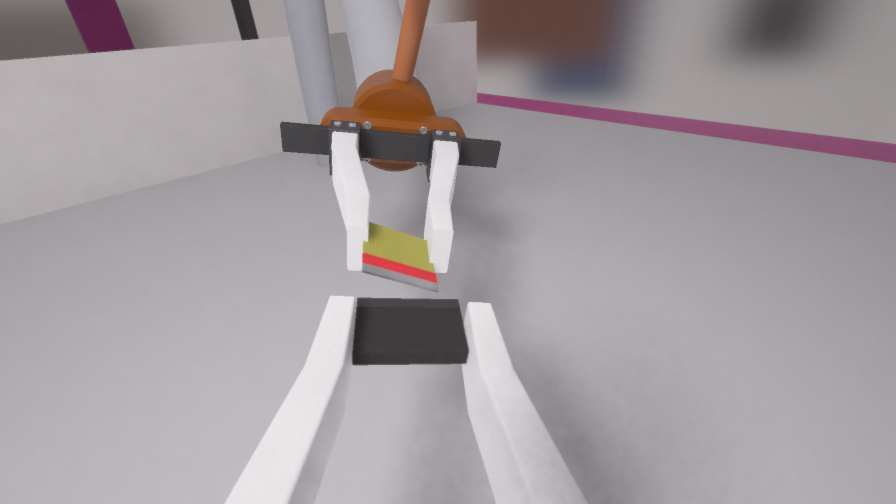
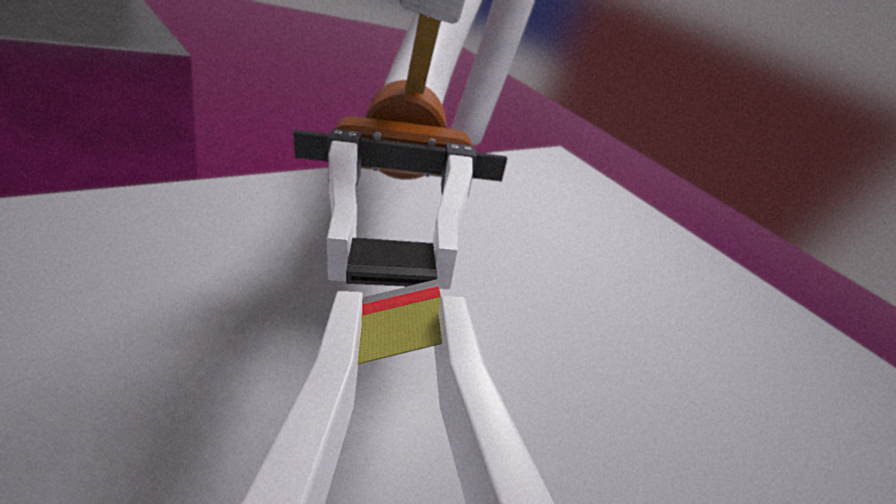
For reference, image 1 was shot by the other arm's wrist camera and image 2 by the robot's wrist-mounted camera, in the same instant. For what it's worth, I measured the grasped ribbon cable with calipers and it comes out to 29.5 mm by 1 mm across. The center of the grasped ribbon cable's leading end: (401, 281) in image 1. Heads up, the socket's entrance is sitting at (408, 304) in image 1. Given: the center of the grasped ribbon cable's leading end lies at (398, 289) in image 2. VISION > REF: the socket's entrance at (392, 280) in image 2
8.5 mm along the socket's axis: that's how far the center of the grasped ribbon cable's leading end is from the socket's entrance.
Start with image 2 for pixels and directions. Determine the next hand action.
Tilt the grasped ribbon cable's rear end 3 deg away from the viewer, pivoting on its leading end. Roll it 19 deg clockwise, as seen from its rear end. Shift the grasped ribbon cable 2.3 mm to the left and 2.8 mm away from the viewer. Then push it straight in.
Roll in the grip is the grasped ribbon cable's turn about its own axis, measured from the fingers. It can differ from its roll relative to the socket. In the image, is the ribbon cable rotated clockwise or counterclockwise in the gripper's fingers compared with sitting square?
counterclockwise
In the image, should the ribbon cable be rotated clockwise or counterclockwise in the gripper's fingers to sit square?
clockwise
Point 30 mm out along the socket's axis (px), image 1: (405, 254)
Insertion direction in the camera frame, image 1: [0.12, 0.57, -0.81]
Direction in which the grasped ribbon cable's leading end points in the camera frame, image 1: [0.14, 0.62, -0.77]
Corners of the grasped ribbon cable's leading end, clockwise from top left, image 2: (359, 298), (436, 279), (437, 281), (359, 300)
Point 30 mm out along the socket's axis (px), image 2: (390, 339)
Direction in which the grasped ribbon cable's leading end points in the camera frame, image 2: [-0.13, -0.53, 0.84]
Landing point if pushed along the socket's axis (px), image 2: (398, 275)
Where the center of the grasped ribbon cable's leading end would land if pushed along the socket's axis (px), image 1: (402, 297)
